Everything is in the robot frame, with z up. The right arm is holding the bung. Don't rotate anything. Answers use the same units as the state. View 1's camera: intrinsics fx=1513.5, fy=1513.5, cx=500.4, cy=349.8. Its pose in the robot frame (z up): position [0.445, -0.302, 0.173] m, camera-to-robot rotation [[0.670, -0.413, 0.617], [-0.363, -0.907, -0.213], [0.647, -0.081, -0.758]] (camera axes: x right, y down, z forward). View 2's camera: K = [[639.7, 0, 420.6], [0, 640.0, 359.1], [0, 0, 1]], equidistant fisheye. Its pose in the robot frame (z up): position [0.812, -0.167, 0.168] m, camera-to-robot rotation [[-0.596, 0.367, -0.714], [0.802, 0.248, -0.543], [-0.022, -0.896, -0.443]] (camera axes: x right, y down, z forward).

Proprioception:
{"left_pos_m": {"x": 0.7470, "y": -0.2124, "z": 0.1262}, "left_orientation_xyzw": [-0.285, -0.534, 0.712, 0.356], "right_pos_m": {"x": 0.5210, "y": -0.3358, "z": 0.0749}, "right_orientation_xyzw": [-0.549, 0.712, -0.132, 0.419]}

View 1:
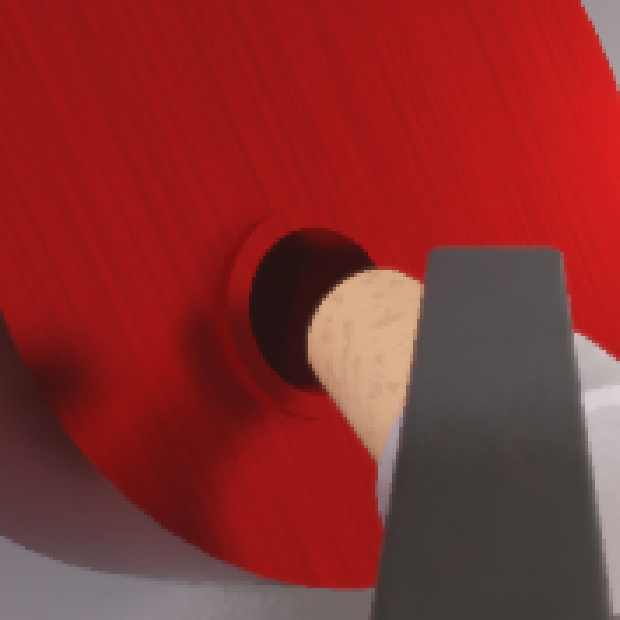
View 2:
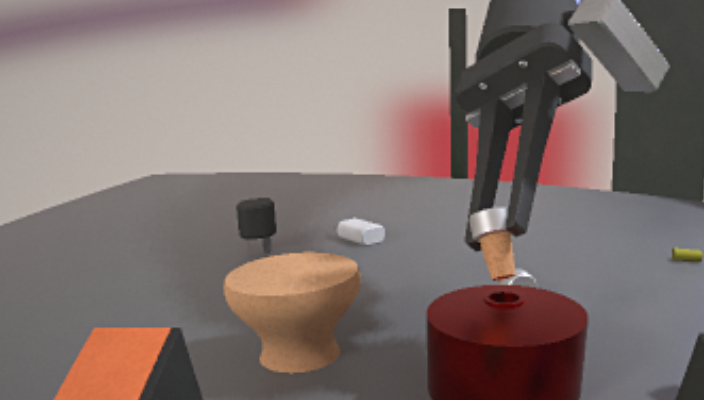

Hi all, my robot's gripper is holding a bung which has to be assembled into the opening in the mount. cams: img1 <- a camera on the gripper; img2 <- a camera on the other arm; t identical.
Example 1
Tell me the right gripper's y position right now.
-0.3358
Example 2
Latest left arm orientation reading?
[-0.285, -0.534, 0.712, 0.356]
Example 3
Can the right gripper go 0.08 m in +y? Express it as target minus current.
{"x": 0.0000, "y": 0.0800, "z": 0.0000}
